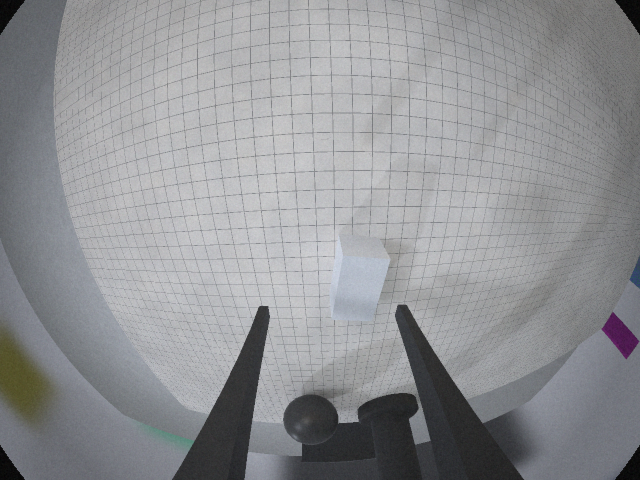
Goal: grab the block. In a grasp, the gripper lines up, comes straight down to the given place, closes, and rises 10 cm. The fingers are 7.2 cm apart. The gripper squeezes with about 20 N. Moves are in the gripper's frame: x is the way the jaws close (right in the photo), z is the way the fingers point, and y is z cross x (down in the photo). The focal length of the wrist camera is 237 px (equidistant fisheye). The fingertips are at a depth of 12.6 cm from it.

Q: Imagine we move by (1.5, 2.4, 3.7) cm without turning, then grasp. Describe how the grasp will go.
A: It's held firmly, and lifts cleanly.

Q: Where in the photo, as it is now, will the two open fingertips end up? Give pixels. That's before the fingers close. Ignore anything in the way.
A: (300, 301) and (395, 299)

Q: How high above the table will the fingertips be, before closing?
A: 1.2 cm

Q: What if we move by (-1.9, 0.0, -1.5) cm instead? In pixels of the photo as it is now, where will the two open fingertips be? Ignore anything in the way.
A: (230, 328) and (369, 331)

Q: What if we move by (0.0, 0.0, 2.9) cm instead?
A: (276, 281) and (384, 280)

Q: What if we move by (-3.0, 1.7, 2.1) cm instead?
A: (234, 306) and (340, 309)

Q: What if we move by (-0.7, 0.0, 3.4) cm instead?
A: (267, 276) and (373, 277)

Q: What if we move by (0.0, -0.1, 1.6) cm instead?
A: (273, 292) and (389, 291)

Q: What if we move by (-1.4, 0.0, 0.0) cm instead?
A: (244, 309) and (372, 311)

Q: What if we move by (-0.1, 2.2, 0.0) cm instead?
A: (271, 336) and (387, 335)
